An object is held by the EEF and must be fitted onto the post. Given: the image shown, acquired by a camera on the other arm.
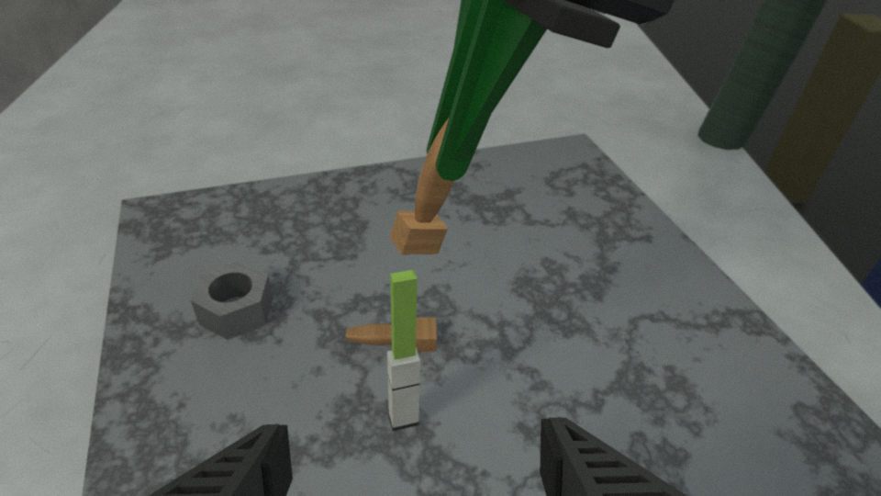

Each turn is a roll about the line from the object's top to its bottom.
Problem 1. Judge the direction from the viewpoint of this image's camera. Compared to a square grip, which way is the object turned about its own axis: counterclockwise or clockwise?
counterclockwise
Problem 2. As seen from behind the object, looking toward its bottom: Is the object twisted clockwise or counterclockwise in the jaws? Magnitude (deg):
counterclockwise, 10°
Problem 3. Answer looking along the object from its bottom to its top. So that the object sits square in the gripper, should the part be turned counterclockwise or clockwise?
counterclockwise
